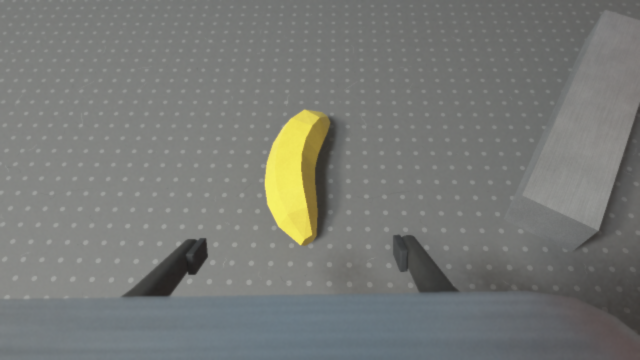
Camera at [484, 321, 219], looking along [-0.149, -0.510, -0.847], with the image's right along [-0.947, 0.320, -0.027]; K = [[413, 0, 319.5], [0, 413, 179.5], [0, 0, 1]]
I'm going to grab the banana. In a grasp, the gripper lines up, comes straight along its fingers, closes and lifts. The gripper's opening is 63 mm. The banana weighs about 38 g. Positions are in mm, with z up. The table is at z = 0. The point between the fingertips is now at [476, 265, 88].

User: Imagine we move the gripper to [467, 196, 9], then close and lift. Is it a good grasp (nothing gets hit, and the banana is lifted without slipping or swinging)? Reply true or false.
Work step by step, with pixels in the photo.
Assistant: Open fingertips: [236, 193] and [342, 191]
Their height above the table: 9 mm
Way in: clear.
The fingers overlap it by 21 mm from their tips.
Width at the pads: 29 mm
Once gripped, the pads press on it about 5° from head-on.
Weight: about 38 g
Center of mass: [296, 165]
The pads can hold that.
Answer: true

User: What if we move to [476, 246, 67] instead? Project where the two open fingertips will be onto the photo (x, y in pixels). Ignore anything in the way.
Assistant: [213, 228] and [367, 225]

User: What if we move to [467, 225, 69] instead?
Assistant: [222, 178] and [368, 175]

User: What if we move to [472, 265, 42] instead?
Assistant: [243, 286] and [387, 283]

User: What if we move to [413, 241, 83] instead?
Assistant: [354, 151] and [512, 148]
